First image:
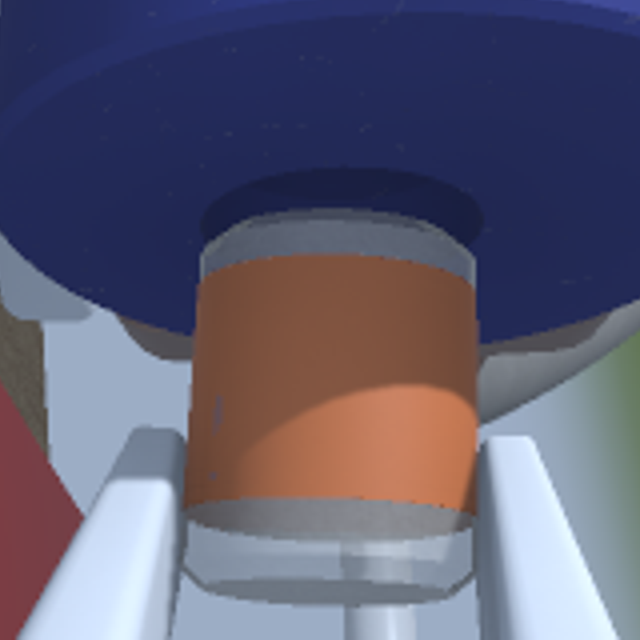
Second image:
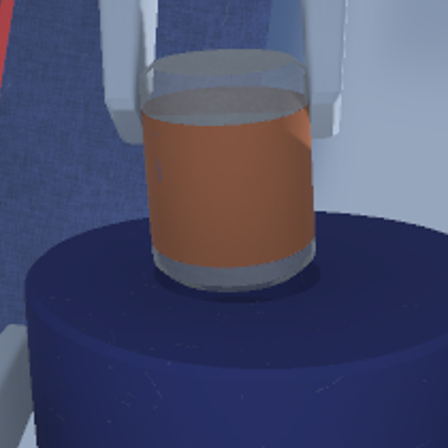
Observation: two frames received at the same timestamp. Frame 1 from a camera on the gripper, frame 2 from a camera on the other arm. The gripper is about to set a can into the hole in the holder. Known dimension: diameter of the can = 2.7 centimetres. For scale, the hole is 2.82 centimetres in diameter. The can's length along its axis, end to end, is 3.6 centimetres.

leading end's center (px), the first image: (338, 248)
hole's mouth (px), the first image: (342, 229)
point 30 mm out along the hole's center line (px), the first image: (349, 510)
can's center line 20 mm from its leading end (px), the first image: (332, 437)
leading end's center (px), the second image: (235, 262)
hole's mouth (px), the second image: (237, 272)
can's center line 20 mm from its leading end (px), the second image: (228, 153)
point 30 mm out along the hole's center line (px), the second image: (236, 103)
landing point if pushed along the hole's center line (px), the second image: (235, 273)
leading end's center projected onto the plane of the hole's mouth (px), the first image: (338, 230)
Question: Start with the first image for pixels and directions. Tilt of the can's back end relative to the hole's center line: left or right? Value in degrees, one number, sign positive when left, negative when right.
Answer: 3
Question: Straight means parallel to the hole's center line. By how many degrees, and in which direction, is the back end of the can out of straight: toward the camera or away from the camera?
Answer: 5°, away from the camera
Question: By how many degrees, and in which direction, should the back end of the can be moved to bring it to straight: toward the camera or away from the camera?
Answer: 5°, toward the camera
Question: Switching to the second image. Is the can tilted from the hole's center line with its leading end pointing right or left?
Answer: right
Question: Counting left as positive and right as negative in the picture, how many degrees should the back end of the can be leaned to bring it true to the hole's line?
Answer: -3°
